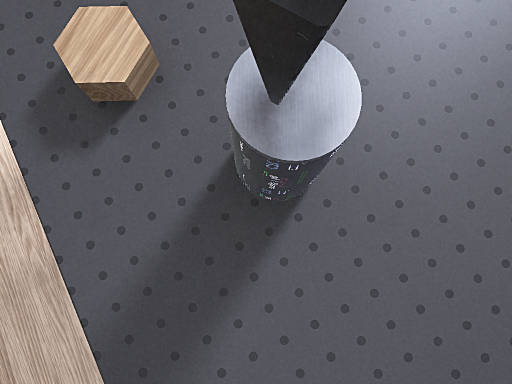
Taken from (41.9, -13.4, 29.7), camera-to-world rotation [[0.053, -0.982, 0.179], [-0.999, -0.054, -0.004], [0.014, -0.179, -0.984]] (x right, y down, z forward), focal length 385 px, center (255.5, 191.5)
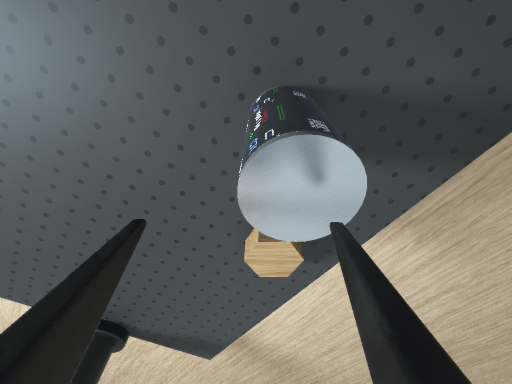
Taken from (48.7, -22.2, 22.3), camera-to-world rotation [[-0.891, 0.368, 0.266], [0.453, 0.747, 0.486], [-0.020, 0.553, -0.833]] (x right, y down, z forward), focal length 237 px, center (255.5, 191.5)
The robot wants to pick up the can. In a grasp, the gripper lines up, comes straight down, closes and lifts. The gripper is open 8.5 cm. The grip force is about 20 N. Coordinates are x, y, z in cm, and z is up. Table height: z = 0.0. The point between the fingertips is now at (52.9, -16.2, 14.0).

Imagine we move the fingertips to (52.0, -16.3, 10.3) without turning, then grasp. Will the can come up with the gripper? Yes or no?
No

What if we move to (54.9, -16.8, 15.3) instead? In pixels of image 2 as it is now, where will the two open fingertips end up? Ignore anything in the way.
(87, 247) and (285, 250)

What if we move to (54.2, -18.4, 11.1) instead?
(122, 166) and (280, 167)
